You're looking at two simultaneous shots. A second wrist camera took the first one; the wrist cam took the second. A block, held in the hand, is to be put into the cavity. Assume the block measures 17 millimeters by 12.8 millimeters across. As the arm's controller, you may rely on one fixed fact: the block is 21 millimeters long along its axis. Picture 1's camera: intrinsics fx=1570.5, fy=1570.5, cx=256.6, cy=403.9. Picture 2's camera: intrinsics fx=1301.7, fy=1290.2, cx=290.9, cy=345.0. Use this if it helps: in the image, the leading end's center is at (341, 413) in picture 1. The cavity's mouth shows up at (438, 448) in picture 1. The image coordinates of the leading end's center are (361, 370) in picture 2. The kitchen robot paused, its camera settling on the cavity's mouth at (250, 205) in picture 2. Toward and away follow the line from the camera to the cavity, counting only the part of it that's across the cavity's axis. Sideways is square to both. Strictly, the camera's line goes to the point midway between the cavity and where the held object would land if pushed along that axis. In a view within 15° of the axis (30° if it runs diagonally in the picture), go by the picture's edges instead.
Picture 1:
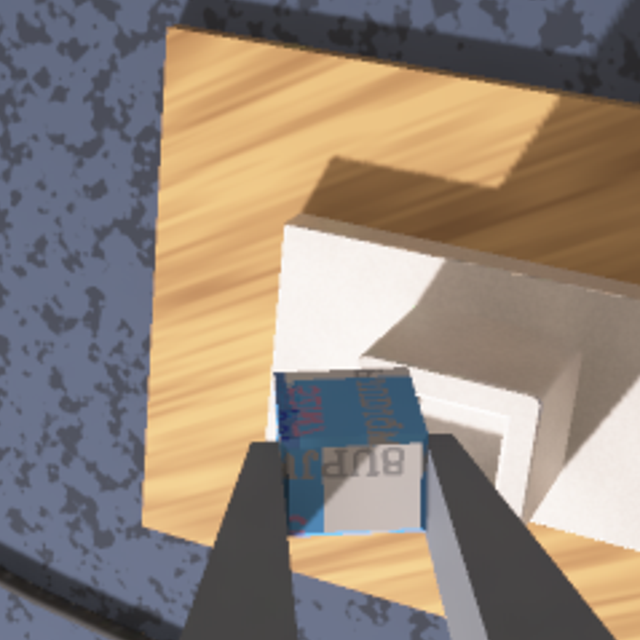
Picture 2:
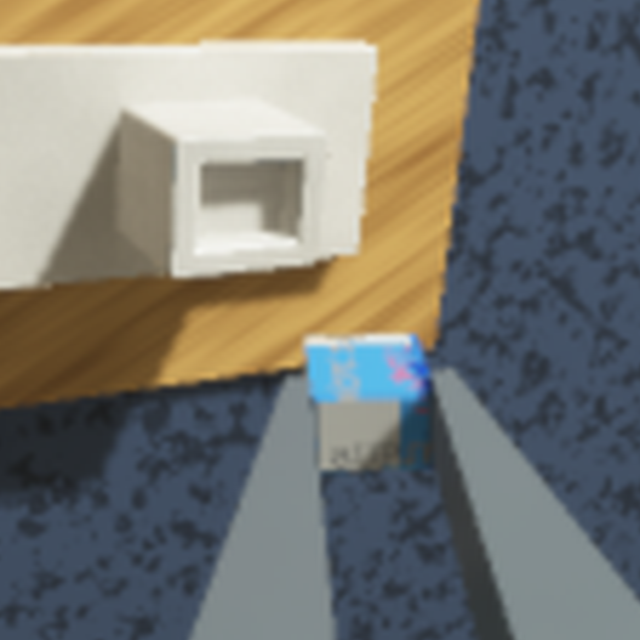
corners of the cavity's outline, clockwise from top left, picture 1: (385, 390), (504, 420), (490, 506), (375, 474)
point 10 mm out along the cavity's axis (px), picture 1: (416, 474)
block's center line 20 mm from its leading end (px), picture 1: (354, 483)
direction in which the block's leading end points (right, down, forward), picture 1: [-0.03, -0.41, 0.91]
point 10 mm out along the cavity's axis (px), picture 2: (277, 222)
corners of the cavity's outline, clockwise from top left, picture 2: (202, 167), (302, 161), (295, 240), (198, 249)
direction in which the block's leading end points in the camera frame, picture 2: [-0.03, -0.41, 0.91]
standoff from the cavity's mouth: 32.6 mm
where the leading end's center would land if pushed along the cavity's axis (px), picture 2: (267, 299)
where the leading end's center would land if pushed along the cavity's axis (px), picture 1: (423, 332)

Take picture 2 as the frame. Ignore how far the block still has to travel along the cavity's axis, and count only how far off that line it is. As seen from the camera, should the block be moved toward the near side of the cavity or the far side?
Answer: near

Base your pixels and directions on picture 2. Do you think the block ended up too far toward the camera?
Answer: No

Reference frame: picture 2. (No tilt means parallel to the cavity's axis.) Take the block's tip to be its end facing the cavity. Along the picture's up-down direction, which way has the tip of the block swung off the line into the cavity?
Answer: Upward

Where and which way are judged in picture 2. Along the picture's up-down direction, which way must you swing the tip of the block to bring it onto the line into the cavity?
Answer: Downward

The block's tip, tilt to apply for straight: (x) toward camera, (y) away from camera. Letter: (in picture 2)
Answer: x

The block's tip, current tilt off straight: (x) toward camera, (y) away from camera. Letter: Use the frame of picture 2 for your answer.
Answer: y

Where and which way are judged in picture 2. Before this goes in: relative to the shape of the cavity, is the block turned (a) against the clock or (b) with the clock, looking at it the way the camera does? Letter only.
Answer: a

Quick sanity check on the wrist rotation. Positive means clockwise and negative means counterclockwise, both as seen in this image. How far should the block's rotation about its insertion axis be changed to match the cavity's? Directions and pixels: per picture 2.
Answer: 7°

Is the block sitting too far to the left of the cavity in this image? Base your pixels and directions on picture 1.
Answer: Yes
